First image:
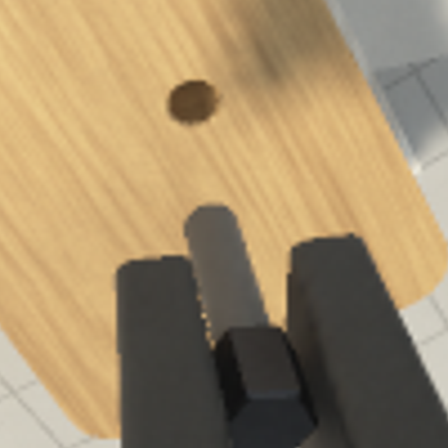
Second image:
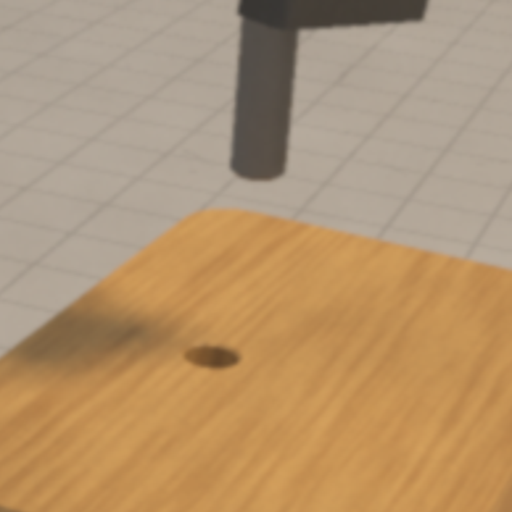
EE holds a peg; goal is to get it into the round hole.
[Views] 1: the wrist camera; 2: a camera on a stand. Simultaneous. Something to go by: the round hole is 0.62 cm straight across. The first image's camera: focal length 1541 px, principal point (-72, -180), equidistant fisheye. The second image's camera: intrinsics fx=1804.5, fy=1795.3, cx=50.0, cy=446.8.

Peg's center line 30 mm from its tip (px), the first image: (260, 399)
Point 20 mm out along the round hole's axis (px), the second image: (229, 184)
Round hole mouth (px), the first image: (193, 103)
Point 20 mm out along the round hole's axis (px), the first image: (221, 196)
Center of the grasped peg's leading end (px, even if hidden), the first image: (210, 224)
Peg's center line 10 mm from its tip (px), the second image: (265, 80)

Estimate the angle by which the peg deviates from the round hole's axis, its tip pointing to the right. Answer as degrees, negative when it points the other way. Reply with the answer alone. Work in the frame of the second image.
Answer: 1.4

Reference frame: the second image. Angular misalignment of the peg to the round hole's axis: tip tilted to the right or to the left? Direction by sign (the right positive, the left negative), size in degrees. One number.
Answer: 1.4
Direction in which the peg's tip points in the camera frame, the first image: [0.00, -0.31, 0.95]
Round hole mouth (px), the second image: (211, 355)
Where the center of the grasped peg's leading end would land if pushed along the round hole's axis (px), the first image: (181, 122)
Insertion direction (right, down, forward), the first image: [0.00, -0.34, 0.94]
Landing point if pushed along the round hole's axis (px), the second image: (237, 355)
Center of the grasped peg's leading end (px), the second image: (257, 172)
